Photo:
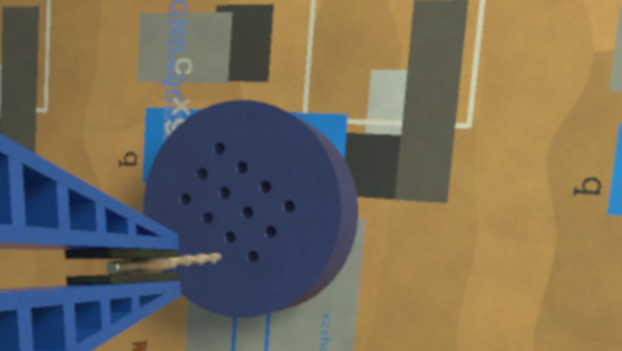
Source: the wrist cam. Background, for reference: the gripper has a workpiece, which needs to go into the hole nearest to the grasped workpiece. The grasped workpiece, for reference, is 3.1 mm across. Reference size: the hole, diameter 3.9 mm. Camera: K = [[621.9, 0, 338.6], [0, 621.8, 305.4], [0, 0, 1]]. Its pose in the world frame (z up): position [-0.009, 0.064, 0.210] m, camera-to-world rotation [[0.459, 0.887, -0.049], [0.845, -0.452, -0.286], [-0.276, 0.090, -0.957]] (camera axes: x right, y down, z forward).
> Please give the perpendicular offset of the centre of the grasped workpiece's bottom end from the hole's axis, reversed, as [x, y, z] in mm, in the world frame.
[0.3, 0.7, 0.0]
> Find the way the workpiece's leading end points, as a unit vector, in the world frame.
[-0.03, 0.00, -1.00]
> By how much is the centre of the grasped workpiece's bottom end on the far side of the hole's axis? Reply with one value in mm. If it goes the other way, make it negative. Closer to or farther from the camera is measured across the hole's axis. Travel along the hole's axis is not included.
0.8
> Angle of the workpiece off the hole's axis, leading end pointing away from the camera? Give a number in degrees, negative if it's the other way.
1
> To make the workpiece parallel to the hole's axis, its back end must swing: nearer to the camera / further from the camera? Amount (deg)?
further, 1°
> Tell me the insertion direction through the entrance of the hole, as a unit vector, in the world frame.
[0.00, 0.00, -1.00]
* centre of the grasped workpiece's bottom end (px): (217, 258)
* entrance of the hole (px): (252, 256)
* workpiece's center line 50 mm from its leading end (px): (113, 268)
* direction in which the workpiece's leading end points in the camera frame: [0.26, -0.12, 0.96]
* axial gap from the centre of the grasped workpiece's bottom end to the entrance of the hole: 23.5 mm
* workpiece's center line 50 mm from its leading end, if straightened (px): (109, 262)
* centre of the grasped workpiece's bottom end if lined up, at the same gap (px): (219, 258)
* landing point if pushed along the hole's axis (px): (250, 256)
